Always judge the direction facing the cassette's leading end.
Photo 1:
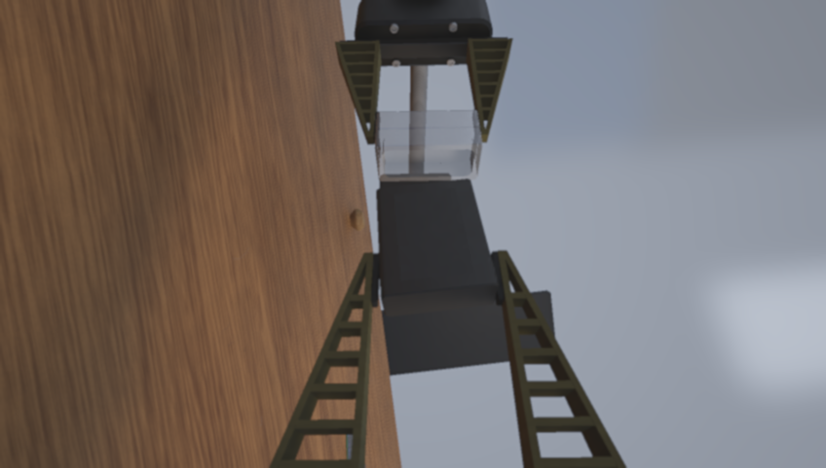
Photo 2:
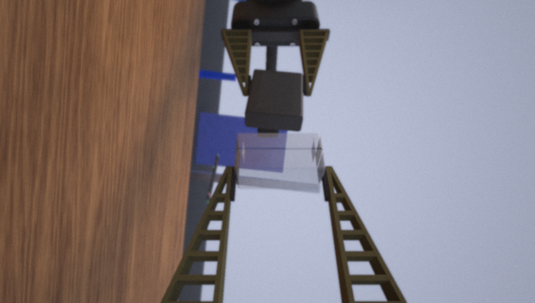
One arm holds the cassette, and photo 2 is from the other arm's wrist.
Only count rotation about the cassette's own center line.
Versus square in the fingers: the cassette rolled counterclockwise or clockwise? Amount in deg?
Clockwise, 3°
